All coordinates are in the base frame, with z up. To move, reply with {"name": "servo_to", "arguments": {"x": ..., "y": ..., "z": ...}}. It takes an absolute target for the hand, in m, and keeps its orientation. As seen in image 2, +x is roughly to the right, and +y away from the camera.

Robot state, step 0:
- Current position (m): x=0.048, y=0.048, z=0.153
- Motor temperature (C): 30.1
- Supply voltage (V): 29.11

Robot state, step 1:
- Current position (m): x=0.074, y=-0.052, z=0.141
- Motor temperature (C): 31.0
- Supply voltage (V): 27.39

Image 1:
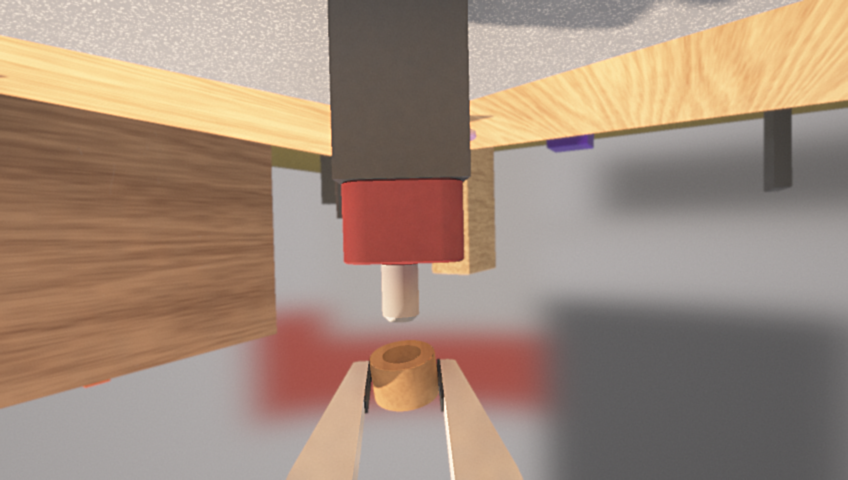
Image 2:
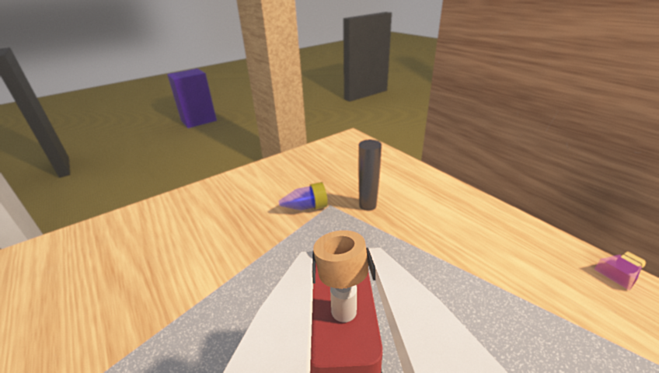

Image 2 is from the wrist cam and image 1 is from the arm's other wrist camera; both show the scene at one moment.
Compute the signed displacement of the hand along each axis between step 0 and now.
x=0.026, y=-0.100, z=-0.012
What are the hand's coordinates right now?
x=0.074, y=-0.052, z=0.141
